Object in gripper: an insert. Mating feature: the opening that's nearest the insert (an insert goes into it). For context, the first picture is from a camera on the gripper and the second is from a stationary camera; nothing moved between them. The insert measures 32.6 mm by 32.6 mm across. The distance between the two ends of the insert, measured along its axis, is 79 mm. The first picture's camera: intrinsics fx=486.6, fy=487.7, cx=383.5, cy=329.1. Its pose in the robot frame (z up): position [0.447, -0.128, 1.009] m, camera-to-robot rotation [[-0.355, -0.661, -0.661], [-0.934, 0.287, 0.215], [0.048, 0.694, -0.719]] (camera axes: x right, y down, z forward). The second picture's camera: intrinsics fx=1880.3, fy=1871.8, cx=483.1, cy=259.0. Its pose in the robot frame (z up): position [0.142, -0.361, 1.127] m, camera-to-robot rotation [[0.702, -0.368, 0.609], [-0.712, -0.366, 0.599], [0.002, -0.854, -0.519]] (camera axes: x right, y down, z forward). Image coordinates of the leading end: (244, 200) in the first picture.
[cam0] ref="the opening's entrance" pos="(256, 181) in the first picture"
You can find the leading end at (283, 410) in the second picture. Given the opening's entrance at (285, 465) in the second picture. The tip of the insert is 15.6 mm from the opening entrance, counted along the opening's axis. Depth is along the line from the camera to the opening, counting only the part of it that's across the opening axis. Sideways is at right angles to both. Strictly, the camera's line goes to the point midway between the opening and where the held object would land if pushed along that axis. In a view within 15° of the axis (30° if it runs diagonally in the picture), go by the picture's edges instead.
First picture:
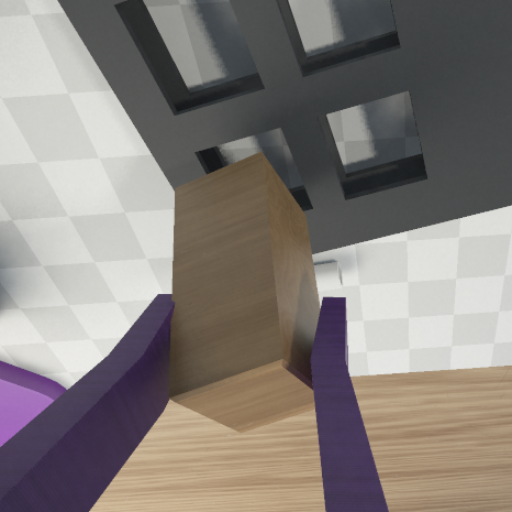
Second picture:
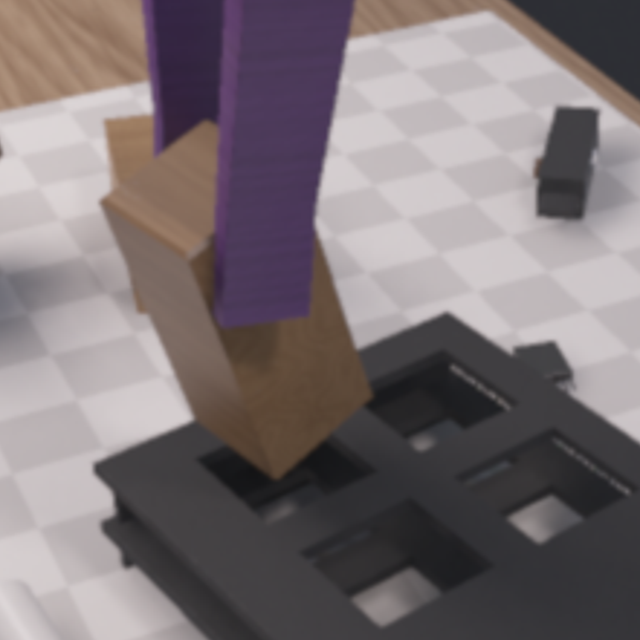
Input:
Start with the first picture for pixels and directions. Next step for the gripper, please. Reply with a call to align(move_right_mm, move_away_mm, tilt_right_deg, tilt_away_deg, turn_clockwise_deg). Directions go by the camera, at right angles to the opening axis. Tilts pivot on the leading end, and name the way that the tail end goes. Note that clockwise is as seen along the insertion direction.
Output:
align(2.3, -0.1, -14, -10, 6)
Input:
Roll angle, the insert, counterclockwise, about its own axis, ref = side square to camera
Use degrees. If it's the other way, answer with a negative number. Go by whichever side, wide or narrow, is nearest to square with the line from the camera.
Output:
29
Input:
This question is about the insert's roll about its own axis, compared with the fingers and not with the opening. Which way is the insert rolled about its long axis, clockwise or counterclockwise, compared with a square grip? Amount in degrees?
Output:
18° counterclockwise
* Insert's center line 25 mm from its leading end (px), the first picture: (248, 253)
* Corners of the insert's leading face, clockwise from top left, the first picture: (180, 187), (260, 152), (301, 212), (231, 240)
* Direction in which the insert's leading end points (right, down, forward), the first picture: [-0.20, -0.84, 0.50]
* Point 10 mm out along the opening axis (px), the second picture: (283, 433)
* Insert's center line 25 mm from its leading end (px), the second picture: (258, 344)
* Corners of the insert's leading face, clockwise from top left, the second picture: (200, 420), (288, 346), (367, 400), (277, 477)
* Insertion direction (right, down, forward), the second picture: [0.00, 0.85, 0.52]
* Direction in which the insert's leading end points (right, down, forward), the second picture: [0.17, 0.69, 0.70]
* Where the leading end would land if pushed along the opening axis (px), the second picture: (286, 459)
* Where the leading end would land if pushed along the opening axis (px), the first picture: (250, 179)
